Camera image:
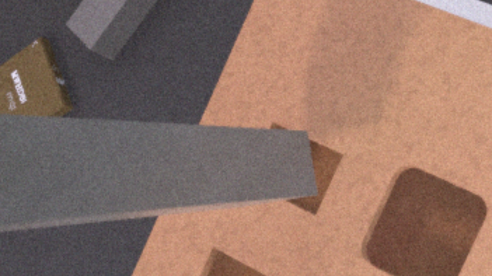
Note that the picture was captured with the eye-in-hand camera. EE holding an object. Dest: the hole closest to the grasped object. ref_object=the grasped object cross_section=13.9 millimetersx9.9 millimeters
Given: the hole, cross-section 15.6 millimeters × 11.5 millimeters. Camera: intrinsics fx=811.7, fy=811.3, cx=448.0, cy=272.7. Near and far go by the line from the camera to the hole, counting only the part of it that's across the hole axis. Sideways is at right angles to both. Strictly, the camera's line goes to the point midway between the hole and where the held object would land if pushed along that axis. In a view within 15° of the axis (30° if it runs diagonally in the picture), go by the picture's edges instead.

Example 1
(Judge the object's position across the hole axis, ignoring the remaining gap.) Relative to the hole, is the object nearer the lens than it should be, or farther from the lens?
Nearer
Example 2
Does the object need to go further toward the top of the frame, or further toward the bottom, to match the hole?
Further toward the top
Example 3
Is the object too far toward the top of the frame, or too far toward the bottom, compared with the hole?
Too far toward the bottom
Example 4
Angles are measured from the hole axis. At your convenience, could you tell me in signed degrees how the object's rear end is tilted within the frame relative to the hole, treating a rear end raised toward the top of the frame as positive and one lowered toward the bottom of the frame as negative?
-12°
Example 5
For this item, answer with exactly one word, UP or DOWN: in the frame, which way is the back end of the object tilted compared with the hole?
DOWN
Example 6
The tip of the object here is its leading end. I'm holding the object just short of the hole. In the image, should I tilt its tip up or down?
Down
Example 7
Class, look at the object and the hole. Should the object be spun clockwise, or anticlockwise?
clockwise
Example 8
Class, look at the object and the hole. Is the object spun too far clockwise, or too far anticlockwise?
anticlockwise
